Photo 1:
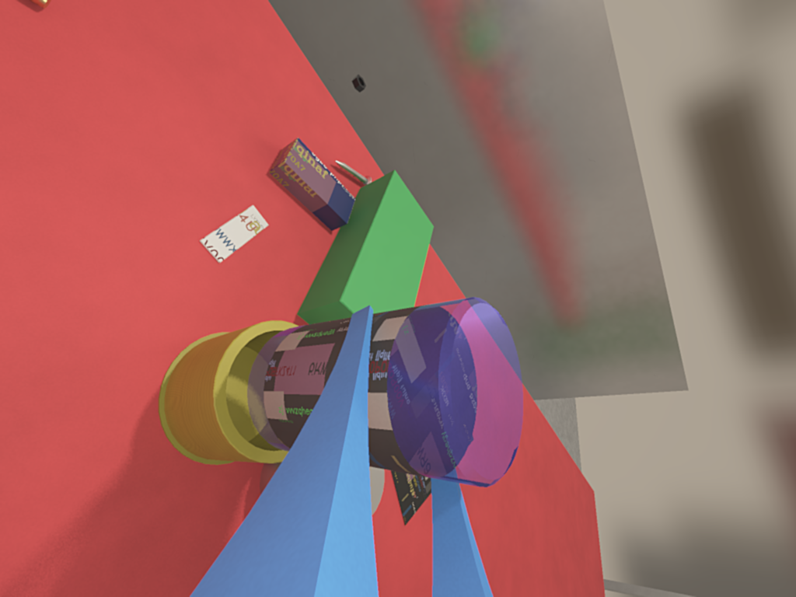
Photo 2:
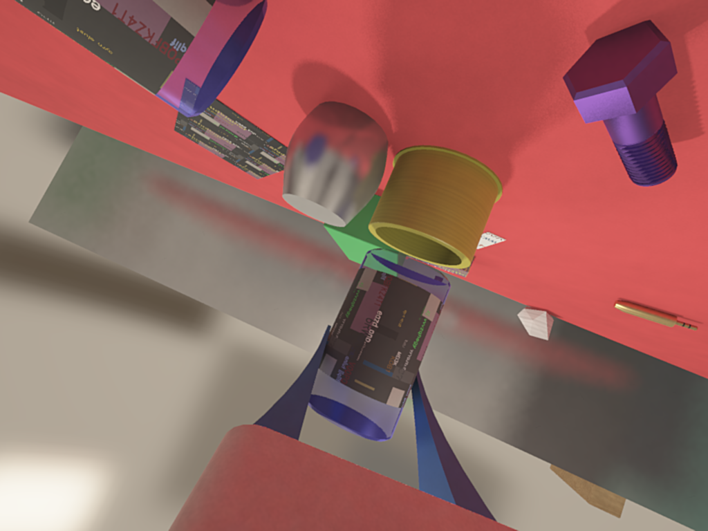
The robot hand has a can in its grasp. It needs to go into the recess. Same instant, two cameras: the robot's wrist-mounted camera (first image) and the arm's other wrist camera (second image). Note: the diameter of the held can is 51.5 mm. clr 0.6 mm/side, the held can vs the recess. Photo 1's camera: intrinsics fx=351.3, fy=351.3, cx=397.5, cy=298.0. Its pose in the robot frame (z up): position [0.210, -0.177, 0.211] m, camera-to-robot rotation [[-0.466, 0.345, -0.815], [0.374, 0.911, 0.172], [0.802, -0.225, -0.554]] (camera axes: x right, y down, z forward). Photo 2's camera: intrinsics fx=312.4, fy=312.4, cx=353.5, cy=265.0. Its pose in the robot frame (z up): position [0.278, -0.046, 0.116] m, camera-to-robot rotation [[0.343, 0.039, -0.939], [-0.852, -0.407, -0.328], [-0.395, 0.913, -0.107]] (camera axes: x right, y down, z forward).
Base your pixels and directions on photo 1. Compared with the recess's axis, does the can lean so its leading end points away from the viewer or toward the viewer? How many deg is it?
Away, 2°
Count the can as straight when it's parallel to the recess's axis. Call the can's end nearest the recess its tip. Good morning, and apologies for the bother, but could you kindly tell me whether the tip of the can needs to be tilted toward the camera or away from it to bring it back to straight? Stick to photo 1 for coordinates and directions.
Toward
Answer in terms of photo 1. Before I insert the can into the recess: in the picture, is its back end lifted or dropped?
Dropped
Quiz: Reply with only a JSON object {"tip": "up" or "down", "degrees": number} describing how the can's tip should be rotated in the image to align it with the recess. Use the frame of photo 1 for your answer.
{"tip": "down", "degrees": 5}
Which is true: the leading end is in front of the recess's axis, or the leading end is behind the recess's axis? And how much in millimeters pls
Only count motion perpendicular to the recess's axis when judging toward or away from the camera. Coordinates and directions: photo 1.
In front, 0.3 mm
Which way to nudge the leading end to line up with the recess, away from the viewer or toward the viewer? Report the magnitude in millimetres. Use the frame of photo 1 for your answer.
Away, 0.3 mm
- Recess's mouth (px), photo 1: (282, 387)
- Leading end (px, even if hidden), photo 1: (301, 386)
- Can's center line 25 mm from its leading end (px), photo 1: (341, 386)
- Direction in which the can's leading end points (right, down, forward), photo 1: [-0.78, 0.15, 0.60]
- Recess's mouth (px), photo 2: (417, 247)
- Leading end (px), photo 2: (408, 267)
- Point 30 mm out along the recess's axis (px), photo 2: (397, 294)
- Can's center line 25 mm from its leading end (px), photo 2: (391, 307)
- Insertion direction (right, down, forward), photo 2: [0.39, -0.91, 0.11]
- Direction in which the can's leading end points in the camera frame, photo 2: [0.41, -0.89, 0.19]
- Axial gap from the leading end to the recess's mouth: 13.3 mm
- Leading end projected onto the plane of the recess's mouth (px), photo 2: (416, 246)
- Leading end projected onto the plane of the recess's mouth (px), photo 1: (282, 388)
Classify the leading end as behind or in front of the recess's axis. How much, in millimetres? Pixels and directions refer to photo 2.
In front, 0.6 mm
